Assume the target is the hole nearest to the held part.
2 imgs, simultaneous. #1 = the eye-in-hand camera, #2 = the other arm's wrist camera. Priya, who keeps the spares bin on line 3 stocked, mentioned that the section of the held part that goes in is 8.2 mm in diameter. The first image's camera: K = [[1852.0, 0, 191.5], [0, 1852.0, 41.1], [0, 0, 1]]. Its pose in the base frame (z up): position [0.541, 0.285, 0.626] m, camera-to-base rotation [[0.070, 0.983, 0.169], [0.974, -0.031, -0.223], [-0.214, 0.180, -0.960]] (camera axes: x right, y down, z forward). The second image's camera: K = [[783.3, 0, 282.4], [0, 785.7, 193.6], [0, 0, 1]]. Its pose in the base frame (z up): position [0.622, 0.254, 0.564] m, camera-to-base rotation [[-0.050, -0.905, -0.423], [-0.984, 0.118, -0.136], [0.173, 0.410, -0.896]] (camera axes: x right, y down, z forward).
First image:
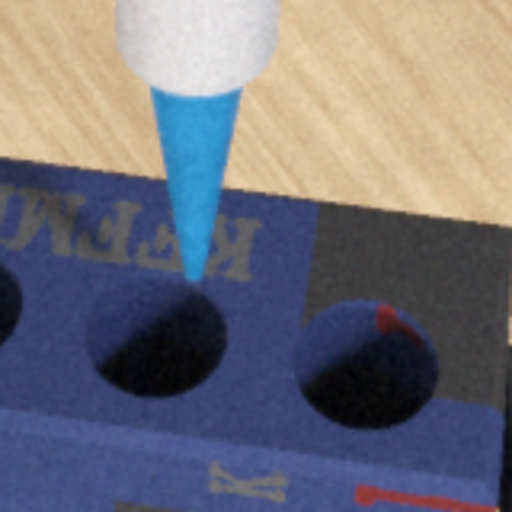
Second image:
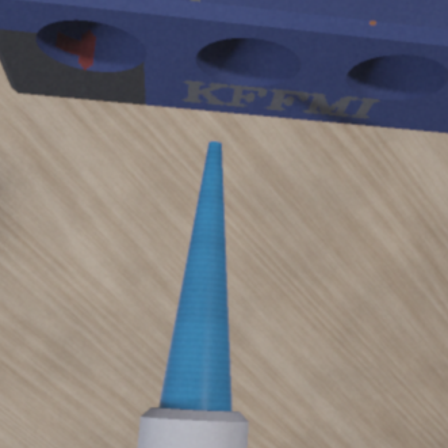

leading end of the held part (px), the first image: (194, 272)
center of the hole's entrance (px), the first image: (156, 333)
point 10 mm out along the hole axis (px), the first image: (153, 277)
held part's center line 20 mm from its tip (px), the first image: (195, 132)
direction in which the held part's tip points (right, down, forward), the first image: [-0.01, 0.65, 0.76]
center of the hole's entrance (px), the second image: (248, 63)
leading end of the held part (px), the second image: (215, 143)
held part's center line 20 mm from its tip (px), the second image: (203, 309)
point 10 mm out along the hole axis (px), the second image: (244, 138)
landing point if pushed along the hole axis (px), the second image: (220, 63)
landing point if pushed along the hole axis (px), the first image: (194, 332)
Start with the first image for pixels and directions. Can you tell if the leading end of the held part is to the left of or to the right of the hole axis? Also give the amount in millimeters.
3.5 mm right
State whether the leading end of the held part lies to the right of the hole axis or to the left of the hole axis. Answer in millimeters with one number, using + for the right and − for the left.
+3.5
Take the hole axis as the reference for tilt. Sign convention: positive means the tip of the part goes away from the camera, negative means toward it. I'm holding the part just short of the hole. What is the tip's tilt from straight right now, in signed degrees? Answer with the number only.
-2.6
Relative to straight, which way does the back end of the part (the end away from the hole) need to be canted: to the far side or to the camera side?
Camera side
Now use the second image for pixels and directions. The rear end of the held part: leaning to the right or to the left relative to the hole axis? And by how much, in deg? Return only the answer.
0.4° left
